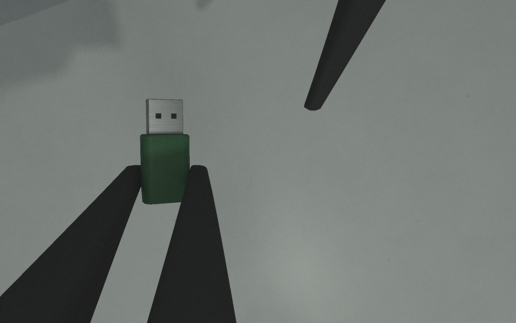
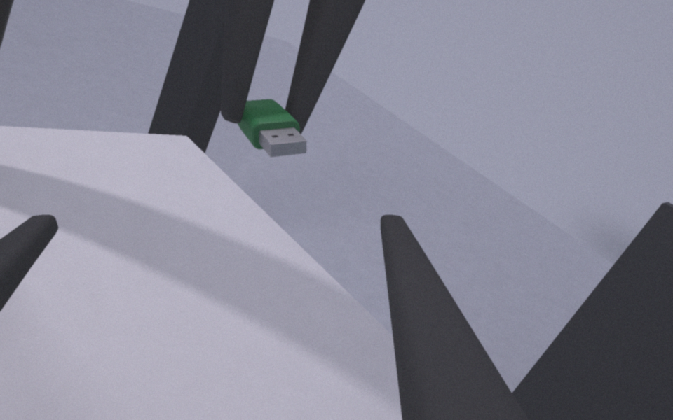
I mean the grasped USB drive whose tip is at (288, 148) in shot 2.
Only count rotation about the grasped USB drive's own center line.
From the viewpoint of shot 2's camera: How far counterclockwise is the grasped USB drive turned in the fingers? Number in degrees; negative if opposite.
26

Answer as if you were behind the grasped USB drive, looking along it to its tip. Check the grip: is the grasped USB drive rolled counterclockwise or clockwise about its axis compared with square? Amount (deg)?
26 degrees clockwise

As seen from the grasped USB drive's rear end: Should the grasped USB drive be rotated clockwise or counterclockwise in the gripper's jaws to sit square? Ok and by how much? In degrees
26 degrees counterclockwise

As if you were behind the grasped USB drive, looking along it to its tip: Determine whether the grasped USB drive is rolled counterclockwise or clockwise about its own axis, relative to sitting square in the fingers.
clockwise
